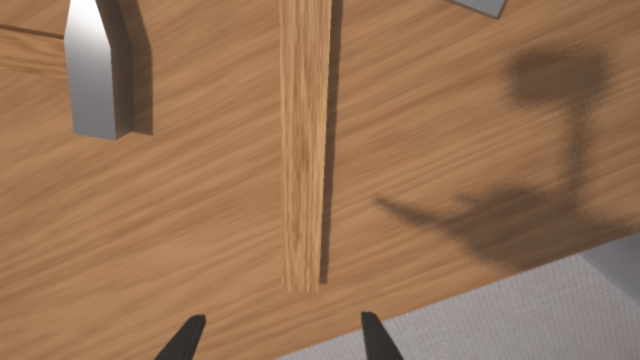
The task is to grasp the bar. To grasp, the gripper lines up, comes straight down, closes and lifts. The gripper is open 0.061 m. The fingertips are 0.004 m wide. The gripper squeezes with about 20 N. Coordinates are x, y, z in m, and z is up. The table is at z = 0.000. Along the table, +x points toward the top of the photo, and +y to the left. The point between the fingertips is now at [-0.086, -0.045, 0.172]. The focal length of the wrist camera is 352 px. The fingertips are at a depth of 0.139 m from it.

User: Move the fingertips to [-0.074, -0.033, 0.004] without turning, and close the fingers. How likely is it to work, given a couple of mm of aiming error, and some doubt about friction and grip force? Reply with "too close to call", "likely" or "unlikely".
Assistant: too close to call

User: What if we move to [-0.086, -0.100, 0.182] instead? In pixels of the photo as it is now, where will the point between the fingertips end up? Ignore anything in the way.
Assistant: [430, 334]

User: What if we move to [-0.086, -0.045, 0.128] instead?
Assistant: [291, 250]
